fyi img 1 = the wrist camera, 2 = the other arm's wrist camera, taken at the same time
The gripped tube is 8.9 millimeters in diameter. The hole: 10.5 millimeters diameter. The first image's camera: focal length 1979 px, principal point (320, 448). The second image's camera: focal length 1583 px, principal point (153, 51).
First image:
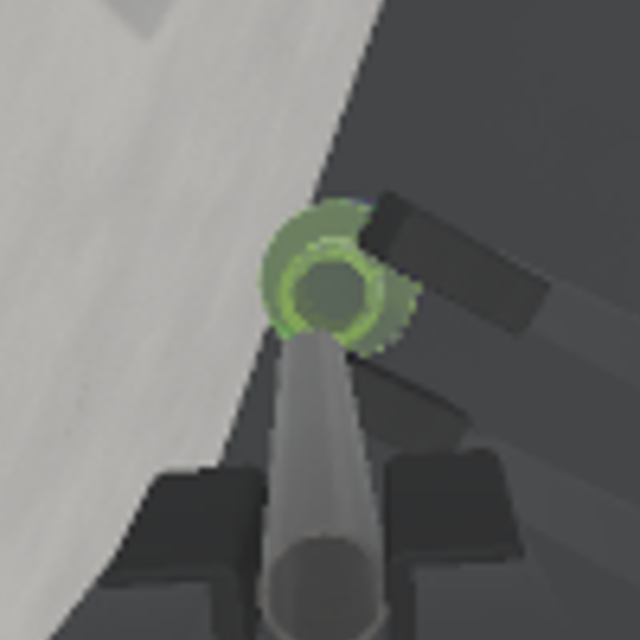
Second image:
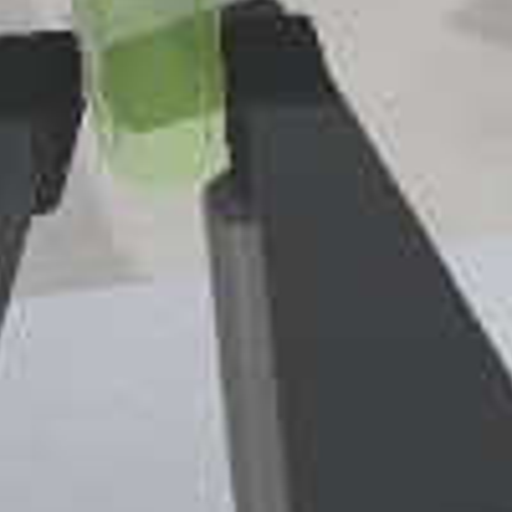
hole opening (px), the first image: (330, 296)
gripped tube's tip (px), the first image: (312, 361)
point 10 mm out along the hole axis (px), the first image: (328, 300)
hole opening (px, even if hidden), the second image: (162, 136)
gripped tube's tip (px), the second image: (241, 196)
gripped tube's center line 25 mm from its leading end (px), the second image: (250, 319)
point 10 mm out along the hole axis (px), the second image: (169, 188)
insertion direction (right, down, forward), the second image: [-0.08, -0.64, -0.77]
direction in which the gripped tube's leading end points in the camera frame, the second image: [-0.08, -0.68, -0.73]
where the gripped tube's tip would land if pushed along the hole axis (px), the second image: (238, 148)
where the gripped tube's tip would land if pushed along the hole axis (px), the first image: (315, 355)
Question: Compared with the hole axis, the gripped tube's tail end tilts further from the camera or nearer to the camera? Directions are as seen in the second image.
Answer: nearer
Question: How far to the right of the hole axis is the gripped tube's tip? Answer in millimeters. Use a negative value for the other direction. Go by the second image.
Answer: 8.1
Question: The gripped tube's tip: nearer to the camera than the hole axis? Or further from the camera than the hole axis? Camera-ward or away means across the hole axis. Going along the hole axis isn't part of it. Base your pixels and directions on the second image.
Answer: nearer
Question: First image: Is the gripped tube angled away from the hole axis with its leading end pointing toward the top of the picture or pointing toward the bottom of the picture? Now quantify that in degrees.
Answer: 2° up
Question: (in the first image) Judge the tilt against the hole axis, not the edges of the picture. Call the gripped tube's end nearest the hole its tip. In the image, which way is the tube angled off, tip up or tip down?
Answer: Tip up
